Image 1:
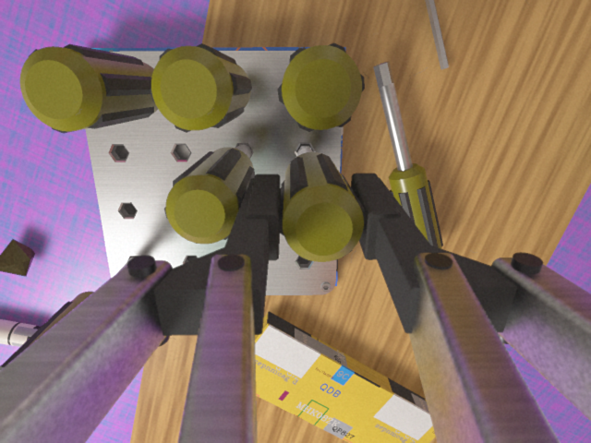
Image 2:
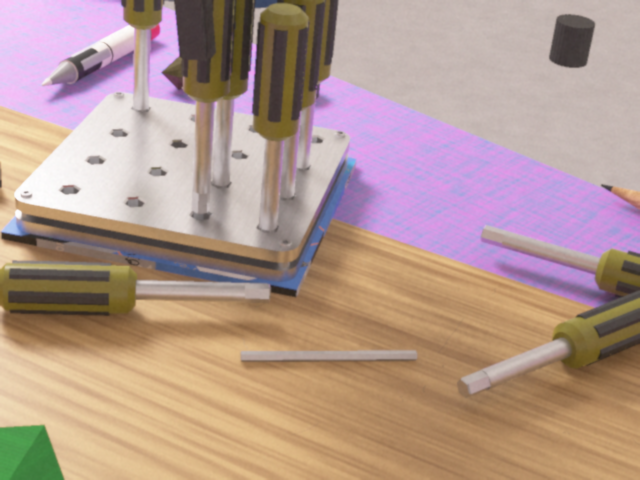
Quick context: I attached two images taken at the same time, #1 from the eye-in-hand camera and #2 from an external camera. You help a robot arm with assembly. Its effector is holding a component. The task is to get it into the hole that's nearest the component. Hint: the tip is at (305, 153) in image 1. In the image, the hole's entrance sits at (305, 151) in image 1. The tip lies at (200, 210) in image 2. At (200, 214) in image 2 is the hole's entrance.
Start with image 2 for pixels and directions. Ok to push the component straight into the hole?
Yes. It's lined up and straight, so slide it straight in.
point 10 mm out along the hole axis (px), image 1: (305, 155)
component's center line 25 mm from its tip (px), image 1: (307, 162)
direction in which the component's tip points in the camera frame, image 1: [-0.01, -0.32, 0.95]
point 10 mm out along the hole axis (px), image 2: (201, 193)
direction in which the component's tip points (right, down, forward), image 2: [-0.09, 0.86, 0.50]
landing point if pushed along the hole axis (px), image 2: (200, 214)
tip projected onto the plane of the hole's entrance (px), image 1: (305, 152)
